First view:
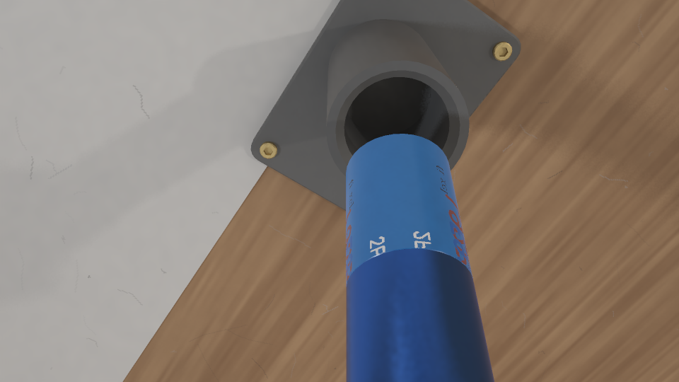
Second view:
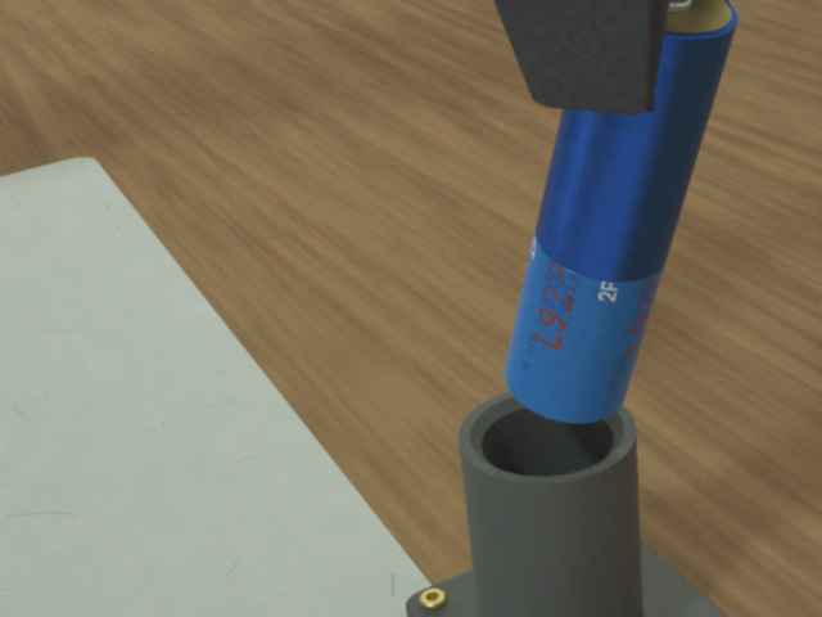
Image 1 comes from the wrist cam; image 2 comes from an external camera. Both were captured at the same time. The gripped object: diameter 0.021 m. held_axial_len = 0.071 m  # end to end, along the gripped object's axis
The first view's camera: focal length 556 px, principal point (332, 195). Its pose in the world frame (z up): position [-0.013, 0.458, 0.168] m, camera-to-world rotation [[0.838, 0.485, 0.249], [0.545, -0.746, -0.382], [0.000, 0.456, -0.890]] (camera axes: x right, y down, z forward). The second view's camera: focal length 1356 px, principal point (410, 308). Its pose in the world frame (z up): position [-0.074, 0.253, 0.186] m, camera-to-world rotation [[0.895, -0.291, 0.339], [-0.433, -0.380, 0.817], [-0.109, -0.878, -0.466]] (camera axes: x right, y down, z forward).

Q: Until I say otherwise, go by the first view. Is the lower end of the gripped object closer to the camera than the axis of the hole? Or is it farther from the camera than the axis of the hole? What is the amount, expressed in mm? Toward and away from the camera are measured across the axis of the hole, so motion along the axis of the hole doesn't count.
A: Farther, 4.2 mm
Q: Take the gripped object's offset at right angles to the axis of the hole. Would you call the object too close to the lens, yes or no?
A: No
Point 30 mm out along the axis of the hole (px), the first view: (415, 194)
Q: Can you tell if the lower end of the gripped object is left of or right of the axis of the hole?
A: Left
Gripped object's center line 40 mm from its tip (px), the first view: (415, 347)
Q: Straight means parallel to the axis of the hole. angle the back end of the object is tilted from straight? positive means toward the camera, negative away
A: -16°
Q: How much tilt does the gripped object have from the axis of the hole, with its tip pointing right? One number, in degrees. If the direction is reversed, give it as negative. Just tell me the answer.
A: 6
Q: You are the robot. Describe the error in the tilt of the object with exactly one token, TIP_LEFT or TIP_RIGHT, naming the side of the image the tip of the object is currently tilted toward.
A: TIP_RIGHT
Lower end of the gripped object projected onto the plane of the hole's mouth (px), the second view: (568, 440)
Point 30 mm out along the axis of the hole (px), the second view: (535, 280)
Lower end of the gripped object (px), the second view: (564, 383)
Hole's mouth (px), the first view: (397, 131)
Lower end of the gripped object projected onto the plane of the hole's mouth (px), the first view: (391, 151)
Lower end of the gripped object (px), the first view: (397, 173)
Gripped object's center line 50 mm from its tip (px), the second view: (631, 126)
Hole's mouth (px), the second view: (546, 431)
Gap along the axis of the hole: 11.6 mm
